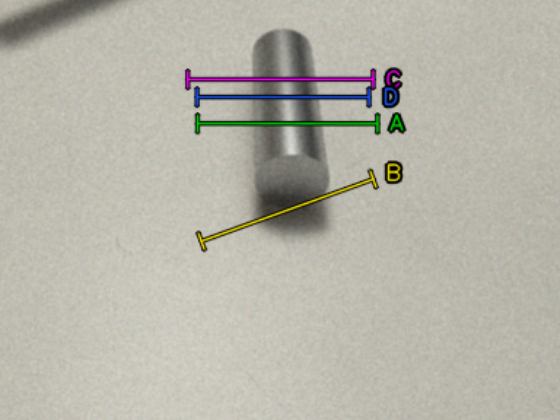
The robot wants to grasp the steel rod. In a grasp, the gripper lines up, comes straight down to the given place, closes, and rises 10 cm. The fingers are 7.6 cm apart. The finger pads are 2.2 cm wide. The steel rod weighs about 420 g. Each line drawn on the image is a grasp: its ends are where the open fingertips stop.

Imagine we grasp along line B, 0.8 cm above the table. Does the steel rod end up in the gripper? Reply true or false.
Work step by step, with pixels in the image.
Open fingertips: (201, 241) and (373, 179)
Way in: clear.
The fingers overlap it by 2.0 cm from their tips.
They meet a corner or a slope.
That's too steep for friction to hold.
Answer: false
